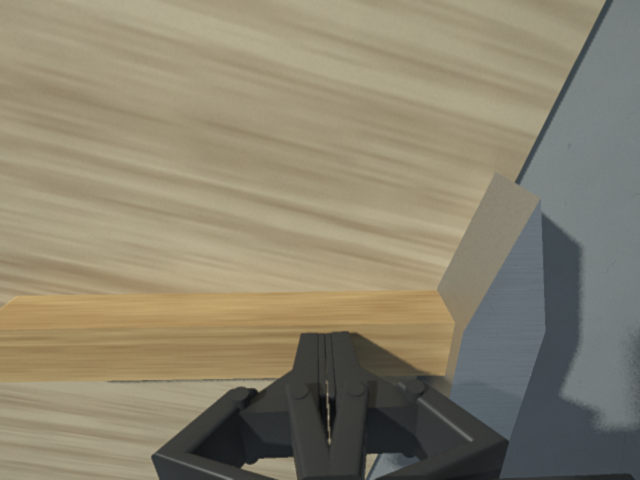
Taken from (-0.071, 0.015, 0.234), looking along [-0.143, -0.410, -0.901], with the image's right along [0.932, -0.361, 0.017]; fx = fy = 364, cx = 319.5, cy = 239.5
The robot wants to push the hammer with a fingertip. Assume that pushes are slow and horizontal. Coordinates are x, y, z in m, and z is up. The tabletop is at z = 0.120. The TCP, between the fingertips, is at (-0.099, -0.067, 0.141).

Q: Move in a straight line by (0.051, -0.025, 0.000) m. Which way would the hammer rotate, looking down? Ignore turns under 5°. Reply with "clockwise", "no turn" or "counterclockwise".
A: no turn
